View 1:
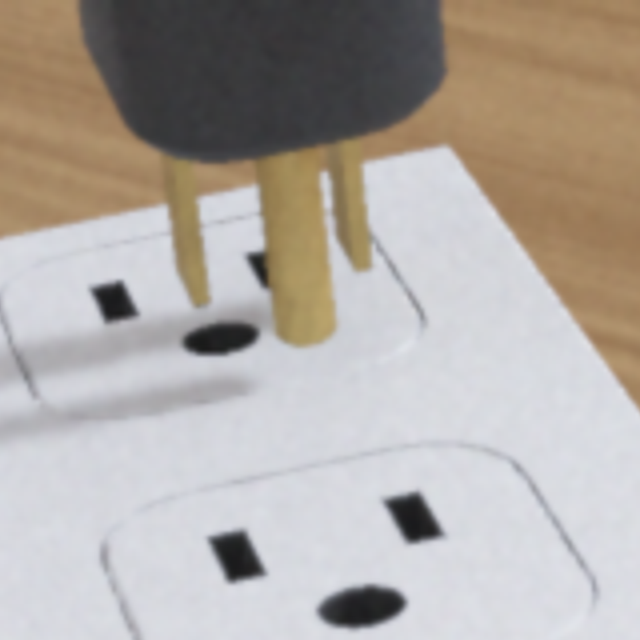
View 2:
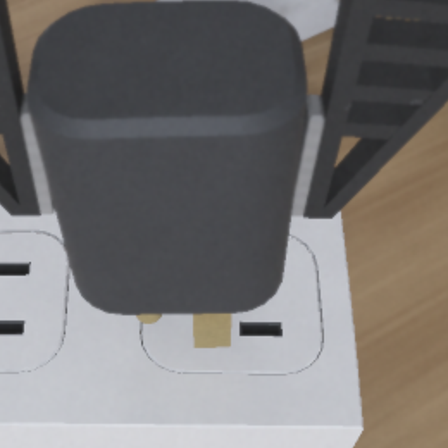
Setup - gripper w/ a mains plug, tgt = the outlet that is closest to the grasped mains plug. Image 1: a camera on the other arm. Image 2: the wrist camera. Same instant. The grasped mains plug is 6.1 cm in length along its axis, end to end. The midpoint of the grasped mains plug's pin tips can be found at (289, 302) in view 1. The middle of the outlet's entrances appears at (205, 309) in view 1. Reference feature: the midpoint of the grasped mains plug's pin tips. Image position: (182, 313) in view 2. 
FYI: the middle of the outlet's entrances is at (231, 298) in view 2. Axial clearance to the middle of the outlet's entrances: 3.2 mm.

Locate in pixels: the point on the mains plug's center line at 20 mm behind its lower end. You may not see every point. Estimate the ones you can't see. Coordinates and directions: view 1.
(260, 52)

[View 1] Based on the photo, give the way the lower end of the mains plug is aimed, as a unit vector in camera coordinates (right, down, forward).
[0.13, 0.78, 0.61]

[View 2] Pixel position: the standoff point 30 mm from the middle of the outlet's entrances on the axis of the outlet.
(244, 198)

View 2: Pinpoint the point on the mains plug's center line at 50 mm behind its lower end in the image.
(170, 118)

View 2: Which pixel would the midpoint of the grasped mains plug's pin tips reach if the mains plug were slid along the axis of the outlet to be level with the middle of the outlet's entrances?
(182, 322)

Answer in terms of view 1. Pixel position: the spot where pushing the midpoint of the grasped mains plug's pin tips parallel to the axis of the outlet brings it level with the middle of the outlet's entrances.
(294, 341)

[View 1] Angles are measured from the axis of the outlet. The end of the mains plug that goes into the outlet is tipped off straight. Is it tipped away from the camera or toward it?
away

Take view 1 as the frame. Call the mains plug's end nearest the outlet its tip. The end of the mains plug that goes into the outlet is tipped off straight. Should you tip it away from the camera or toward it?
toward

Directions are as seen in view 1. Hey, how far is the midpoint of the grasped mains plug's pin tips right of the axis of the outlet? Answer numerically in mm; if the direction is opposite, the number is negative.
6.5

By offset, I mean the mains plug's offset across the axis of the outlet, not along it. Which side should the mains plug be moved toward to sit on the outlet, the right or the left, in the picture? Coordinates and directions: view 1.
left

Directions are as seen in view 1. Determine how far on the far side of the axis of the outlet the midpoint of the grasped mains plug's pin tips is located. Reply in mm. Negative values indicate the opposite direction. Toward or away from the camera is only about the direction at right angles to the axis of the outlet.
-8.1
